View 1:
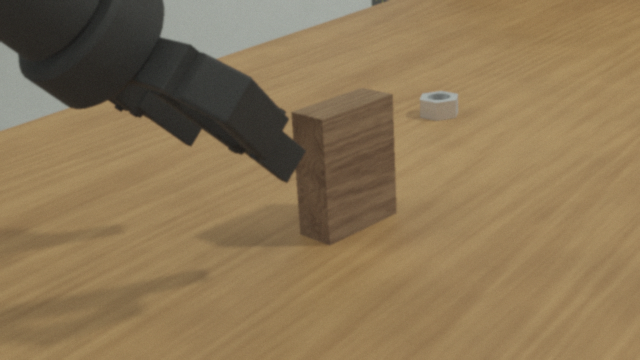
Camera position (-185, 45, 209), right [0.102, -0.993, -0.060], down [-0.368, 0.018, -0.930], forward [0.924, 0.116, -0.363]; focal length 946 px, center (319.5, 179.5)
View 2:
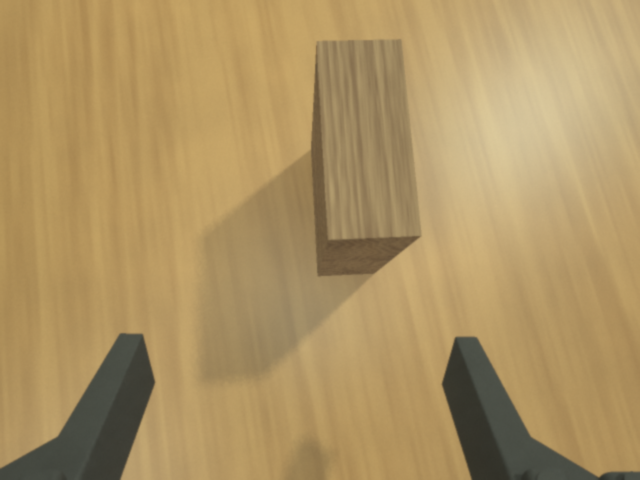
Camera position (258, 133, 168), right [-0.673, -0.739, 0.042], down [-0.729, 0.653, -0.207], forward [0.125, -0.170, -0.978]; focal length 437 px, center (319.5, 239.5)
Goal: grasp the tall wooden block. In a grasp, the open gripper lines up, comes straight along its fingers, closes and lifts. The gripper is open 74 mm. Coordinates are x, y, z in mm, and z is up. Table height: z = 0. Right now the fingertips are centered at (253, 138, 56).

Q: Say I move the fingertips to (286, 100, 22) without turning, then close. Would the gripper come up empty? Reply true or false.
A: false

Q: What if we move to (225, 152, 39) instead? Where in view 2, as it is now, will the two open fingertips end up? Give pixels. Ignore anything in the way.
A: (193, 470) and (463, 469)

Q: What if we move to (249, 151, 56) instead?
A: (113, 409) and (420, 410)

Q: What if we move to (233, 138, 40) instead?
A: (213, 410) and (479, 411)

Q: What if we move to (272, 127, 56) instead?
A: (135, 272) and (423, 276)

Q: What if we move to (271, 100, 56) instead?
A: (222, 206) and (496, 212)

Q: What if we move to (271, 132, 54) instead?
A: (125, 289) and (411, 293)
